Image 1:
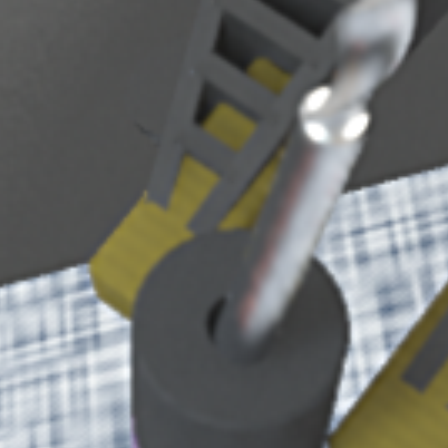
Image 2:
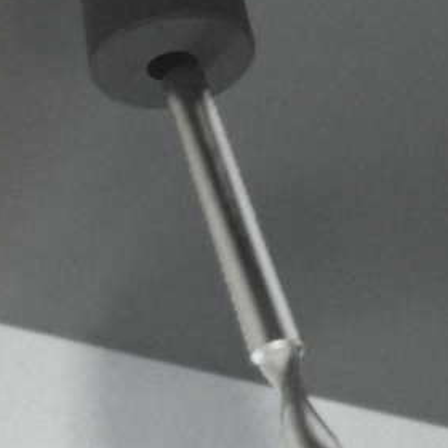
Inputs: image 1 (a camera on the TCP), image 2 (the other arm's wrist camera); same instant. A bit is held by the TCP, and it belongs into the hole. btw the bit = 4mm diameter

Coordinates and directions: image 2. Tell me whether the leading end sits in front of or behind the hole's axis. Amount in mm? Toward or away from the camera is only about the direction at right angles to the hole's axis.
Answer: Behind, 1.4 mm

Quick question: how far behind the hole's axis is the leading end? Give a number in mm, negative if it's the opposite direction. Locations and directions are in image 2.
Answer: +1.4

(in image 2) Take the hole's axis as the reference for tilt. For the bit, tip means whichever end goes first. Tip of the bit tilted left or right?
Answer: Left

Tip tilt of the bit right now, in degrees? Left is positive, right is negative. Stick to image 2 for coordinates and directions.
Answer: +6°

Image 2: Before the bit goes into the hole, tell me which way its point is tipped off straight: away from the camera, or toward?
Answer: Away
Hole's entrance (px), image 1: [240, 324]
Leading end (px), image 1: [242, 341]
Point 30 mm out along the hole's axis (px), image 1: [265, 102]
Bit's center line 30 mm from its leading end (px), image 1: [345, 93]
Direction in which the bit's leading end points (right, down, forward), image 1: [-0.14, 0.50, 0.85]
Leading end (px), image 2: [181, 76]
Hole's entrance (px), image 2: [172, 66]
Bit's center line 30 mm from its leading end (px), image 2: [288, 382]
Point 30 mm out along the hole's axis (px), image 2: [235, 397]
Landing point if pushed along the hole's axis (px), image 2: [180, 73]
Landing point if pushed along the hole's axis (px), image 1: [241, 344]
